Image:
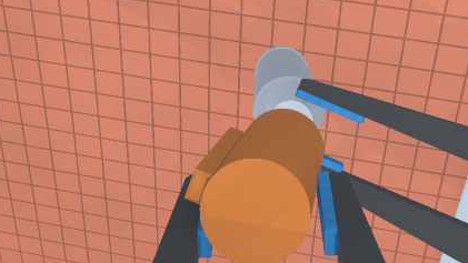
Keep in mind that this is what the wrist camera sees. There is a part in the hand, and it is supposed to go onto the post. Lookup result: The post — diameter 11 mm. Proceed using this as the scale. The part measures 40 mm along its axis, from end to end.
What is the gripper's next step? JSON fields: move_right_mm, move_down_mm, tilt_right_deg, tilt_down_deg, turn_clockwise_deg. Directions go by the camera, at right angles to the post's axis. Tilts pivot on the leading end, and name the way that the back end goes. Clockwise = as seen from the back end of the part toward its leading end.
{"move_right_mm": 2.5, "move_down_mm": 1.7, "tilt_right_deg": 7, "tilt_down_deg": 0, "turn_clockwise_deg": 0}
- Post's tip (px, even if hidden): (292, 130)
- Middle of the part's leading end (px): (283, 148)
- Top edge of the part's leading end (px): (283, 108)
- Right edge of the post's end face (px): (300, 130)
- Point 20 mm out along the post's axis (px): (296, 151)
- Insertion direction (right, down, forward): [0.00, -0.12, 0.99]

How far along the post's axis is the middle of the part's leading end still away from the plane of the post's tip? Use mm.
Unclear from nearly end-on: roughly 22 to 40 mm. A look from the side would settle it.
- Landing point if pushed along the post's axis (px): (280, 122)
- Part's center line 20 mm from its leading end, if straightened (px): (286, 176)
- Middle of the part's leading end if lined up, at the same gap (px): (297, 157)
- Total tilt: 7 deg
